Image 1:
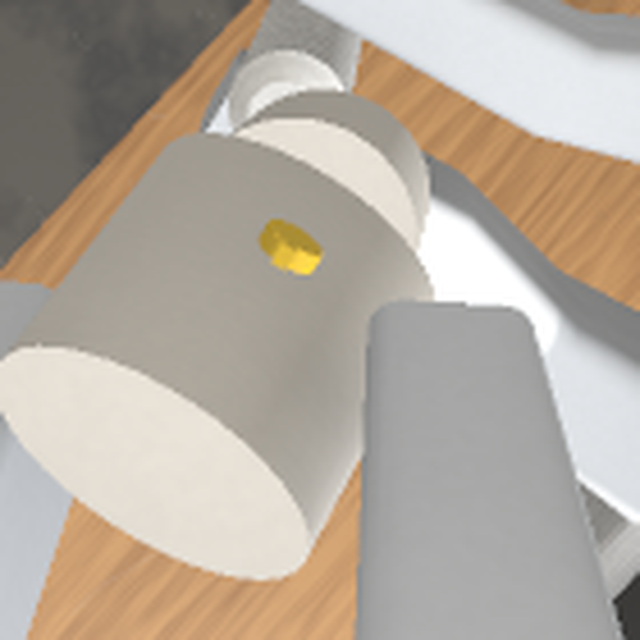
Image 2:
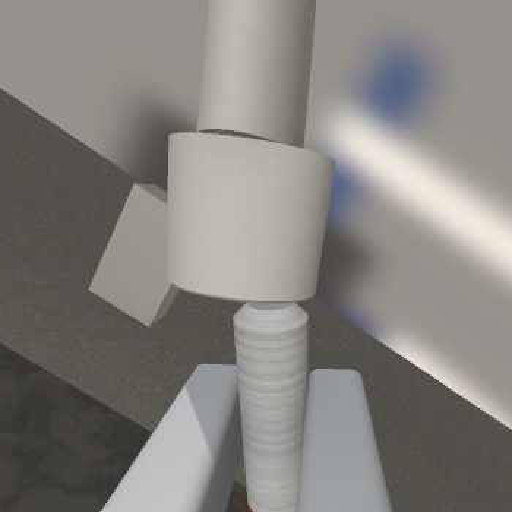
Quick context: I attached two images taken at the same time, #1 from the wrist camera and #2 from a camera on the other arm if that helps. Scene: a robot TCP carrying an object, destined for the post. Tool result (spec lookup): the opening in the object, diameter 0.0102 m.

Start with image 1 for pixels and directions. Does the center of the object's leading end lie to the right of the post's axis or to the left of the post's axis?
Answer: right
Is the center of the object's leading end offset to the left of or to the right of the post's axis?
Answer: right
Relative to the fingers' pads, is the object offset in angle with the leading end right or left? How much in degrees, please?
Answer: right, 6 degrees
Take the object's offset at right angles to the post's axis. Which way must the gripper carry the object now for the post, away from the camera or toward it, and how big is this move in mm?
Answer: Toward the camera, 3.8 mm.
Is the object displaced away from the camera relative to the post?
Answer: Yes
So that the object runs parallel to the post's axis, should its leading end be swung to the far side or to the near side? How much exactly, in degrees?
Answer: near side, 9 degrees
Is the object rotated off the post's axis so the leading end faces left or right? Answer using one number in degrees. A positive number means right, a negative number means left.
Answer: 6
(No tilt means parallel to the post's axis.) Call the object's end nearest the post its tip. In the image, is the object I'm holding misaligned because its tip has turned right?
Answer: Yes
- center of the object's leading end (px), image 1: (325, 192)
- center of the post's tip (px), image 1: (284, 117)
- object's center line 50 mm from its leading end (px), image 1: (150, 463)
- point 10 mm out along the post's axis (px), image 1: (269, 163)
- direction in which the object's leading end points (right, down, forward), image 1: [0.18, -0.25, 0.95]
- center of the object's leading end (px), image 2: (242, 285)
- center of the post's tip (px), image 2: (270, 302)
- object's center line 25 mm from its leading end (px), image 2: (266, 18)
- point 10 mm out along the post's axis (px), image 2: (267, 222)
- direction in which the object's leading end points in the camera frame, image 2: [-0.13, 0.93, 0.33]
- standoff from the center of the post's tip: 4.0 mm
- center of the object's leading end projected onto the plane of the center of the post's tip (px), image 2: (244, 318)
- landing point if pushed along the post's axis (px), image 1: (329, 173)
